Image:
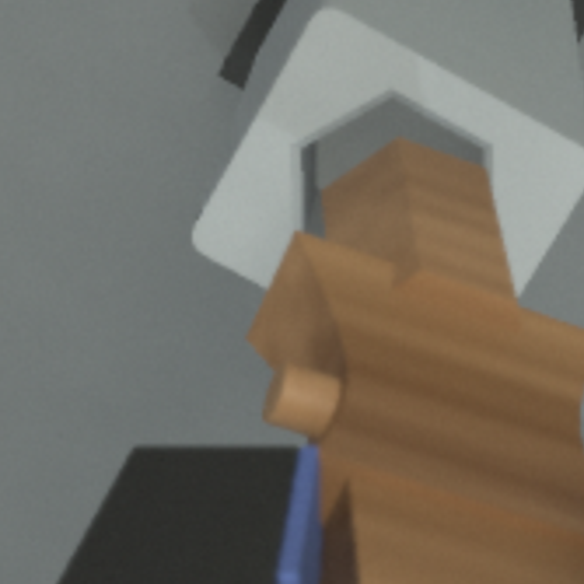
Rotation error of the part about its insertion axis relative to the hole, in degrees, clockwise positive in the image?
-6.2
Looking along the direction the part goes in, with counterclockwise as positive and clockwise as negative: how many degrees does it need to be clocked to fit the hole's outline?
-6.2°
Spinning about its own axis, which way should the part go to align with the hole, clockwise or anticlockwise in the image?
It should go clockwise.
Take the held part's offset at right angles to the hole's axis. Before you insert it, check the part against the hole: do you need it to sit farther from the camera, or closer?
Farther
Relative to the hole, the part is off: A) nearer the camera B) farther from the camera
A
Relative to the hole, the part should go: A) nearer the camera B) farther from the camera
B
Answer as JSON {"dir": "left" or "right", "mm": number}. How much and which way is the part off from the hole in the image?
{"dir": "right", "mm": 1.3}
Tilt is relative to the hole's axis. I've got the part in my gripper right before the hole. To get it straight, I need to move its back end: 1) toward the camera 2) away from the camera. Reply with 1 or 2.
1
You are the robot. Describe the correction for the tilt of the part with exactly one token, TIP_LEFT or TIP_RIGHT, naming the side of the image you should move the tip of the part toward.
TIP_RIGHT
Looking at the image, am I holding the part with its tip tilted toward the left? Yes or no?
Yes
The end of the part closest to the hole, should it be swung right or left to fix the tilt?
It should be swung right.
